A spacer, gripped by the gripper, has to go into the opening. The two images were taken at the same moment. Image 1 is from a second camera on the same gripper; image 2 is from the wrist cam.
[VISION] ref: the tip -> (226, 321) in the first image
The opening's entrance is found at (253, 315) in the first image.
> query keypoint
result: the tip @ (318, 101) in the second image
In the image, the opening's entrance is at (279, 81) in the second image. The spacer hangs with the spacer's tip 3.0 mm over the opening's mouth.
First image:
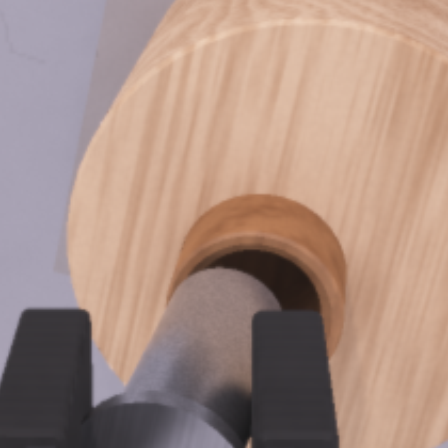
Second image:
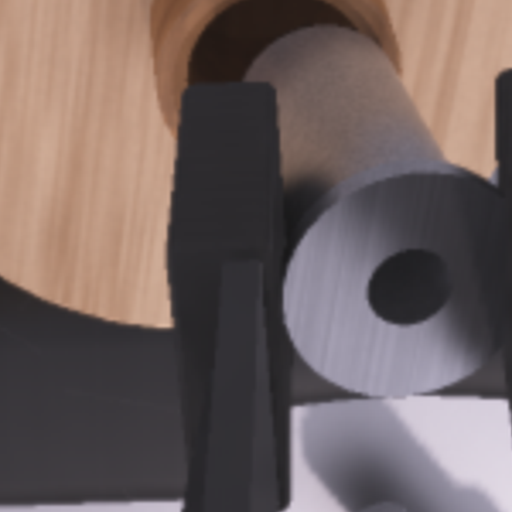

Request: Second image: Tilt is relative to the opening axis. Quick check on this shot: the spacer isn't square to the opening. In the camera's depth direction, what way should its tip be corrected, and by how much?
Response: Toward the camera, 2°
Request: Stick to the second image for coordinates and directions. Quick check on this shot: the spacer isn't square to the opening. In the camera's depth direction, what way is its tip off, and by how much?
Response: Away from the camera, 2°
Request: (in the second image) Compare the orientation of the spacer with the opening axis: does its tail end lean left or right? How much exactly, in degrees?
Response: 6° right
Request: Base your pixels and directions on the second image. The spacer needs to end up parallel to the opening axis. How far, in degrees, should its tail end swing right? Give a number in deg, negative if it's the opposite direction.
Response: -6
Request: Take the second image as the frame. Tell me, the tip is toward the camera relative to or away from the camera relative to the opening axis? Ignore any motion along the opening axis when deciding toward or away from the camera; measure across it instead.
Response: away
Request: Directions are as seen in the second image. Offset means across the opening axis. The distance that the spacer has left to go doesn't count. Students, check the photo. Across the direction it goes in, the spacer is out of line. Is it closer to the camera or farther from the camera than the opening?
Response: Farther
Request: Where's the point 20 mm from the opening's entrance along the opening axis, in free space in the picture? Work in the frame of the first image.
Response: (236, 407)
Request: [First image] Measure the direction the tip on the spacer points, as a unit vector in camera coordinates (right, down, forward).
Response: [0.22, -0.32, 0.92]
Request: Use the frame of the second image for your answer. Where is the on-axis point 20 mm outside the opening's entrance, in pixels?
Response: (304, 205)
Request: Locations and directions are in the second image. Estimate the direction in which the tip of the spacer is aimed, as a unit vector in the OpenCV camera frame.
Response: [-0.18, -0.48, 0.86]
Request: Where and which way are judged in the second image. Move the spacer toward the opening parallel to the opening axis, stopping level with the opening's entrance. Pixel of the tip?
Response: (314, 84)
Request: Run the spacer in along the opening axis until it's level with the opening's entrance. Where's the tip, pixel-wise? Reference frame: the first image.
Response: (228, 309)
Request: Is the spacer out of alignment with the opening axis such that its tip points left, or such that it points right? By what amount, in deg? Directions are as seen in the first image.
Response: 5° right
